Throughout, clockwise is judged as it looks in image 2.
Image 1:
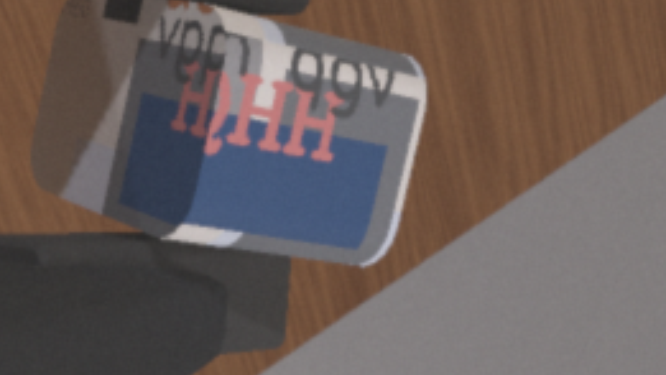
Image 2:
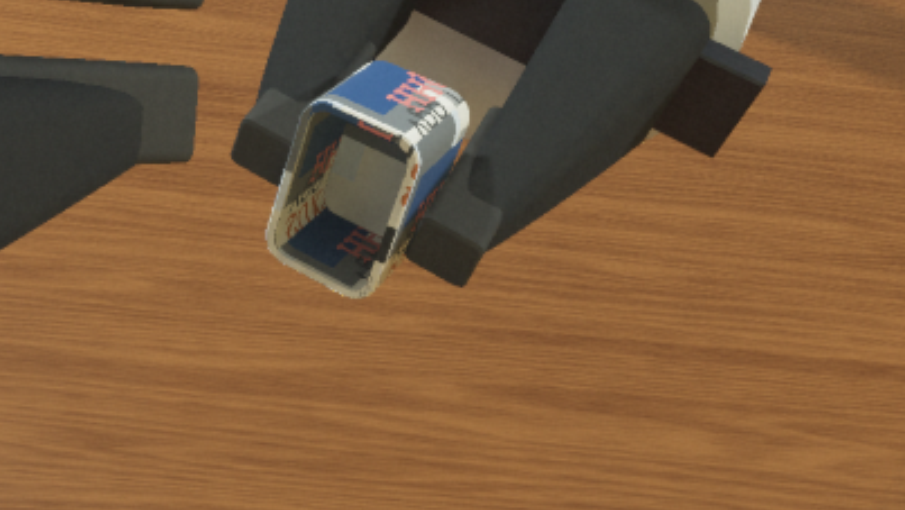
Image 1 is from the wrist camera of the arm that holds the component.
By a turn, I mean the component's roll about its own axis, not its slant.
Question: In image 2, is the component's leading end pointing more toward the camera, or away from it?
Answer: toward
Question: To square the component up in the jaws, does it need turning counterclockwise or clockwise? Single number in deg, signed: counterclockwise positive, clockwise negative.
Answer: -7
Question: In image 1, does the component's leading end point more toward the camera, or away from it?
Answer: away
